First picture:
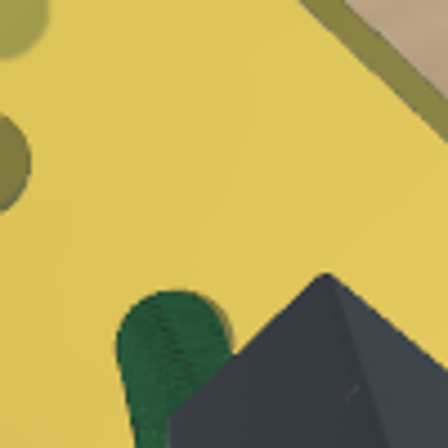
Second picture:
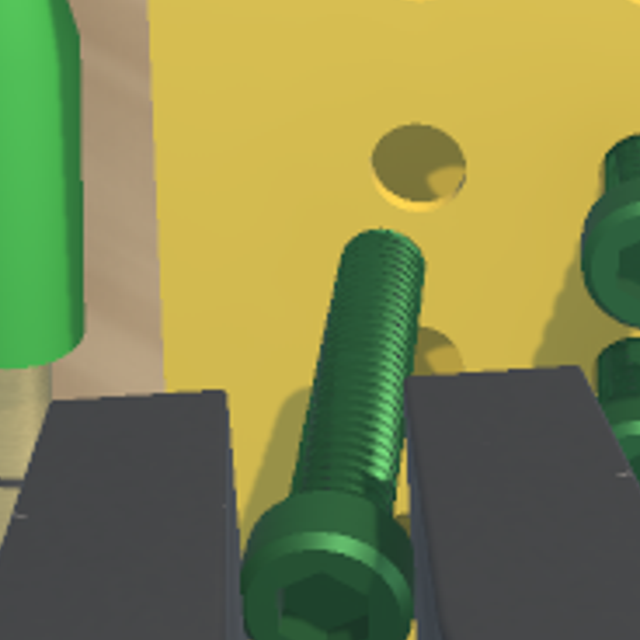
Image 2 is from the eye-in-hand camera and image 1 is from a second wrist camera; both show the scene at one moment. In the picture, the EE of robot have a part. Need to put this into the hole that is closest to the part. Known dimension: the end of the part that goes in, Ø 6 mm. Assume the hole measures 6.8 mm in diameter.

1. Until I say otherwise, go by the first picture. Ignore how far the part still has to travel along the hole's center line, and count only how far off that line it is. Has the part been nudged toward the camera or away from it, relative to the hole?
Toward it
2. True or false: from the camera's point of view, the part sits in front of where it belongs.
True
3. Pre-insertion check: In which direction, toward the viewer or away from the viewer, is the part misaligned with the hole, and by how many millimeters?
Toward the viewer, 4.0 mm
